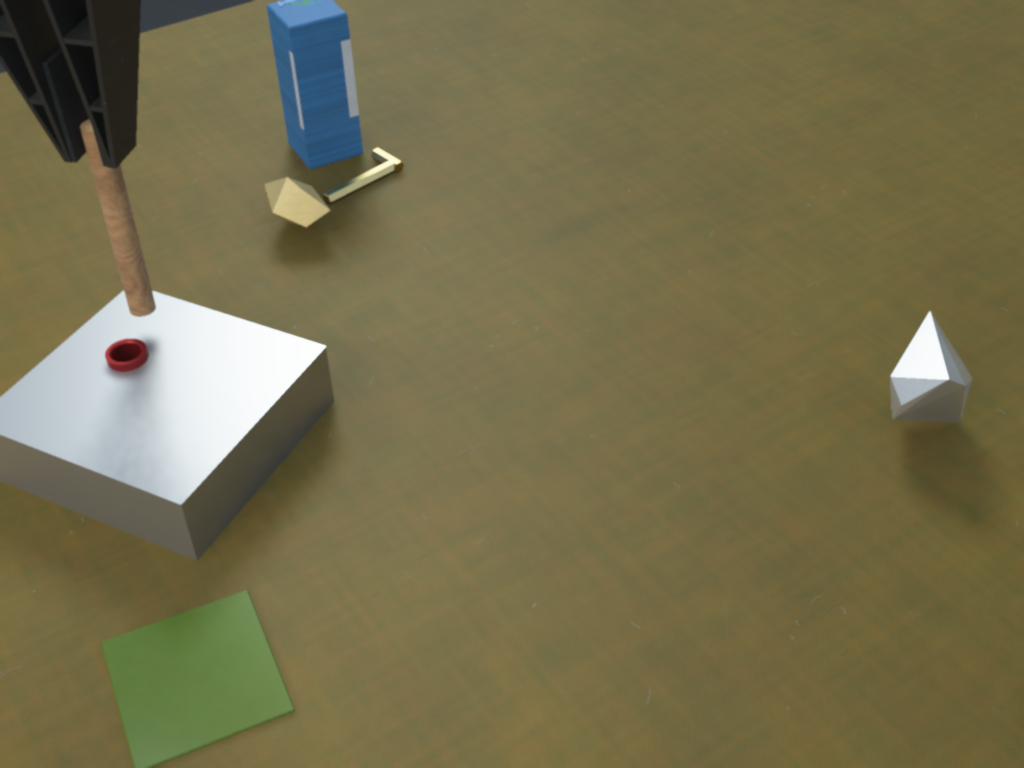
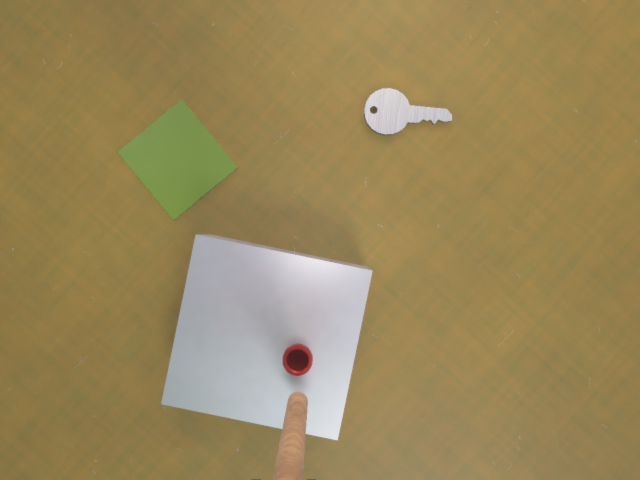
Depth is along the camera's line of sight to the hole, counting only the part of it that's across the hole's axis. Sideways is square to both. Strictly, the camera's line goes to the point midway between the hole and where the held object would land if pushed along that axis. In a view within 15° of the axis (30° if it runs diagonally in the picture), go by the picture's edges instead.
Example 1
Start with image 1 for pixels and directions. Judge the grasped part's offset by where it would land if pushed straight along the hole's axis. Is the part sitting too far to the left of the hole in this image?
No
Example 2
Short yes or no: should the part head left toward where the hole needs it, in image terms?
Yes
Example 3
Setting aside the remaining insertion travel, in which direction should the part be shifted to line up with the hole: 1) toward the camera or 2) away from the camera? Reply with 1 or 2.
1
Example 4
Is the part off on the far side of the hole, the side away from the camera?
Yes
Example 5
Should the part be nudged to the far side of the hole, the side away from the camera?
No
